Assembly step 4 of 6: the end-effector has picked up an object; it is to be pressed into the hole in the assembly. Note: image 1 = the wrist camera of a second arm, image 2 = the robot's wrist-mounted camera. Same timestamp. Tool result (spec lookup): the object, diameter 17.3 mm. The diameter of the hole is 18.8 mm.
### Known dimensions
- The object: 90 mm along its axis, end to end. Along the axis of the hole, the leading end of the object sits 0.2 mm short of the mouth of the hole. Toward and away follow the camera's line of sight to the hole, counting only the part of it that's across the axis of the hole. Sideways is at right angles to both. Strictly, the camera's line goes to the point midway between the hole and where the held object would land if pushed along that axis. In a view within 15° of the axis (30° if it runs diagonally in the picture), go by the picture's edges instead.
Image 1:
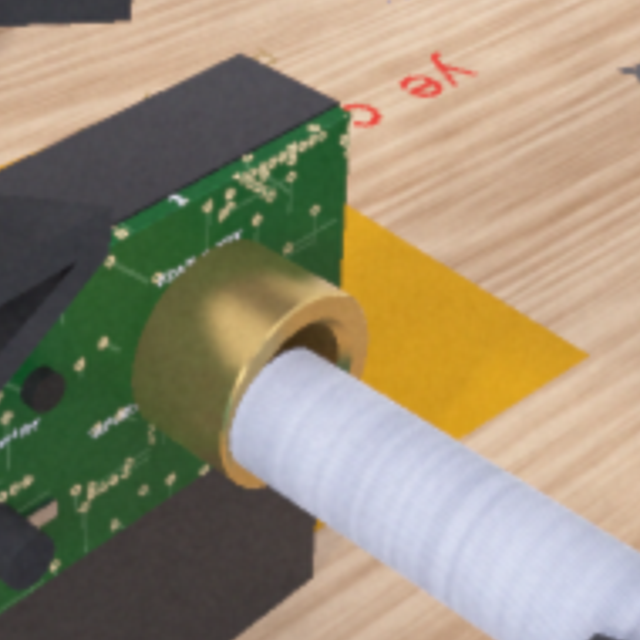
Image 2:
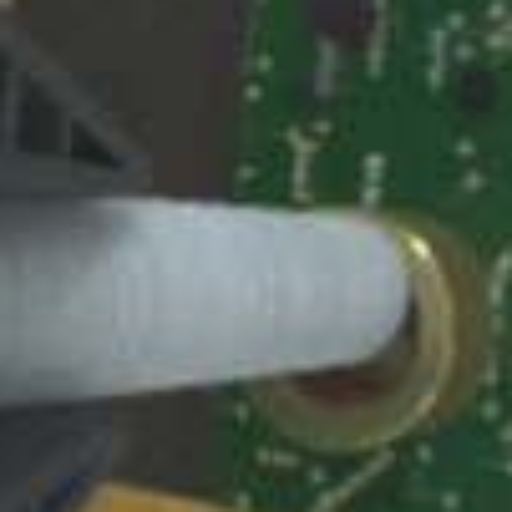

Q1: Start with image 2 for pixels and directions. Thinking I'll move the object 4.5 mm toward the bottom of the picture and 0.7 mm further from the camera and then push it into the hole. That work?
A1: Yes. It's already straight, so go ahead.

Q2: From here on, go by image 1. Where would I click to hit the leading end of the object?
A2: (276, 408)

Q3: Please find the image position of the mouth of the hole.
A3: (299, 391)

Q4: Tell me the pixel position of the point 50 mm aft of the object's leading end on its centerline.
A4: (597, 615)

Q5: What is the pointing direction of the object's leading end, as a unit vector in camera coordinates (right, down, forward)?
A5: [-0.72, -0.36, 0.59]

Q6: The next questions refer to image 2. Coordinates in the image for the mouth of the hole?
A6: (336, 328)

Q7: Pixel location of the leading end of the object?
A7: (338, 290)

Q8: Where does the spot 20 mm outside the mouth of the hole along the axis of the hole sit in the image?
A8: (256, 335)

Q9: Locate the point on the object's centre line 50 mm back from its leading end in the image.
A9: (96, 296)

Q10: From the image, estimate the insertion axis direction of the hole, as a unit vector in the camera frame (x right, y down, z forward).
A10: [0.48, 0.00, 0.88]

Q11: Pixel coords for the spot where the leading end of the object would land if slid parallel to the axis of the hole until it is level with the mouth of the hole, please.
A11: (339, 290)

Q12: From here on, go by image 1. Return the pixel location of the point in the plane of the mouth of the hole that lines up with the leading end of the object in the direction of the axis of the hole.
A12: (275, 408)
